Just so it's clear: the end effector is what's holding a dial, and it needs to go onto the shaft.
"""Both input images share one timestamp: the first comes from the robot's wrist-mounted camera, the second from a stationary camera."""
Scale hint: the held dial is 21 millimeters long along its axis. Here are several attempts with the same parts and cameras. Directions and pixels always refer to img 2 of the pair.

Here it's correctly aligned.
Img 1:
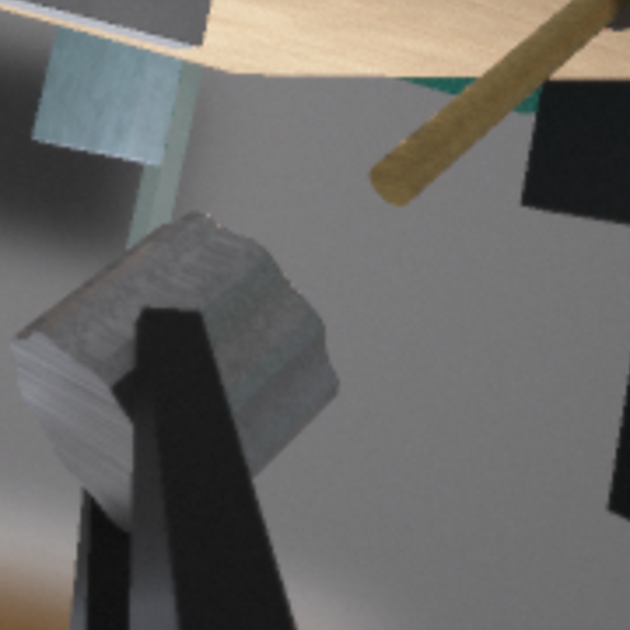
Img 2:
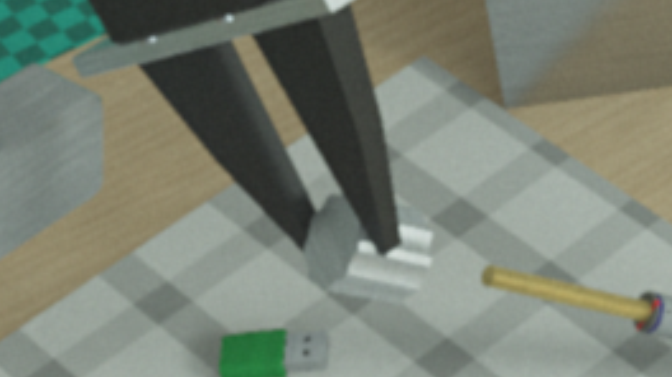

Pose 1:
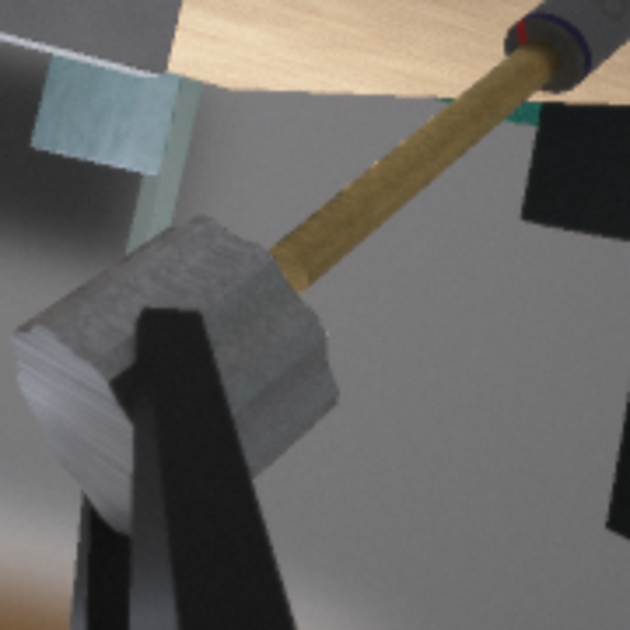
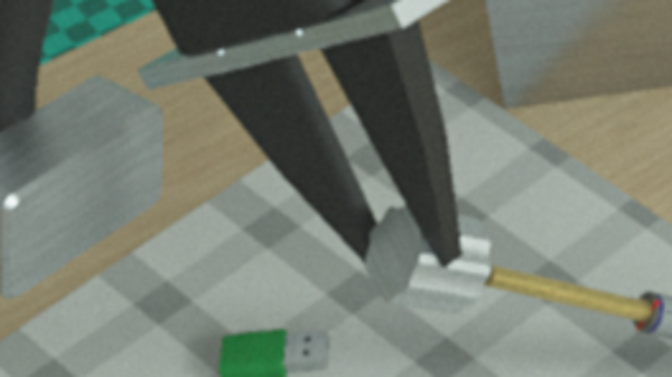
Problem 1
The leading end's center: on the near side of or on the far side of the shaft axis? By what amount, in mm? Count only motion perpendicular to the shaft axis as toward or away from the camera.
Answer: Far side, 0.3 mm

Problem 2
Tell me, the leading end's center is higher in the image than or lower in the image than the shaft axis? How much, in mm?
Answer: Higher, 1.1 mm

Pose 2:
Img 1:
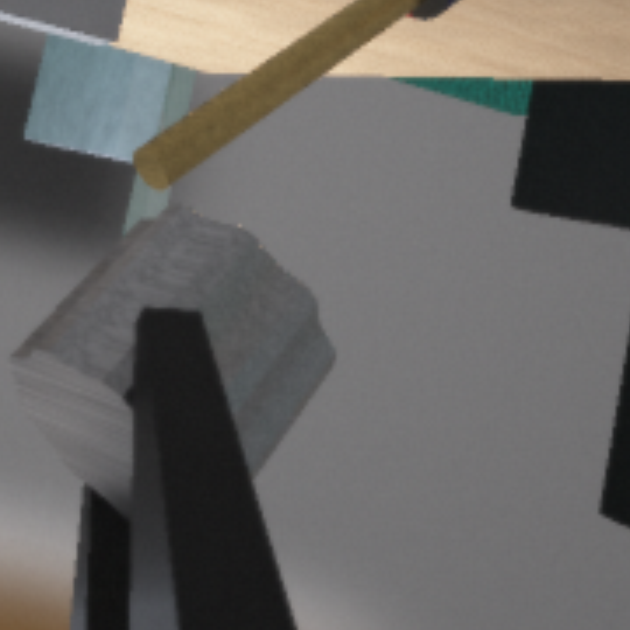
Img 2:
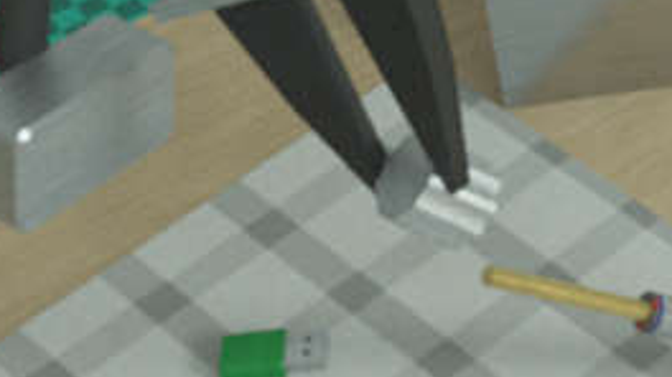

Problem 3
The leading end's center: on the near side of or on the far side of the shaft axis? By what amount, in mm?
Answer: Far side, 6.9 mm

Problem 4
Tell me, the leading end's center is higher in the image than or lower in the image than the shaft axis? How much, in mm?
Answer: Higher, 16.1 mm

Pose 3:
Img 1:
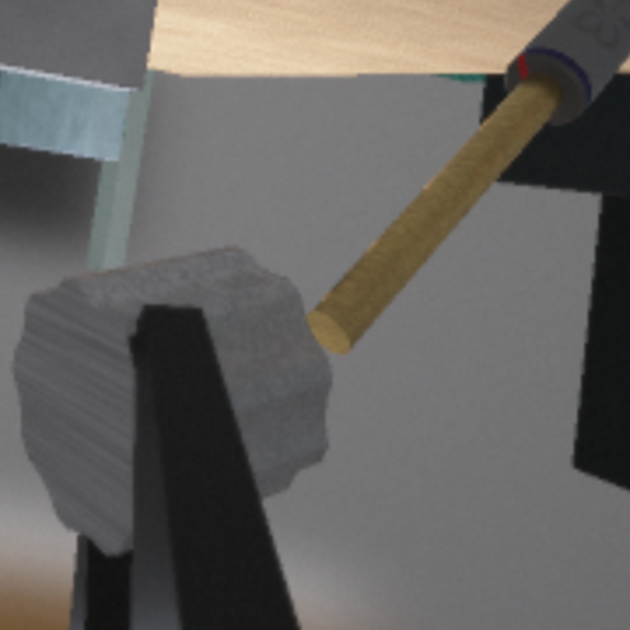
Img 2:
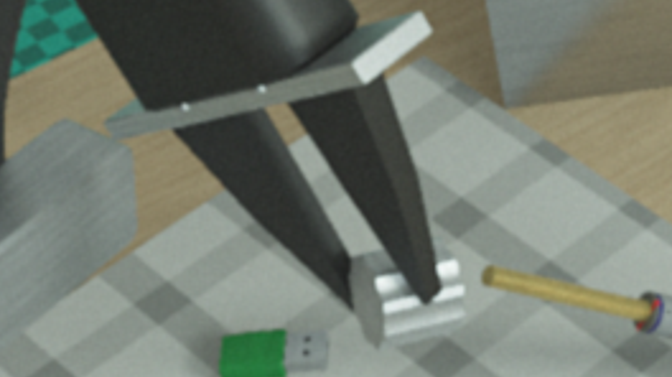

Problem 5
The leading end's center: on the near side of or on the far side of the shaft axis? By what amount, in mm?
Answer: Far side, 1.4 mm

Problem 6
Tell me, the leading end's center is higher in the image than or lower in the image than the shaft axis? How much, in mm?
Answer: Lower, 4.1 mm
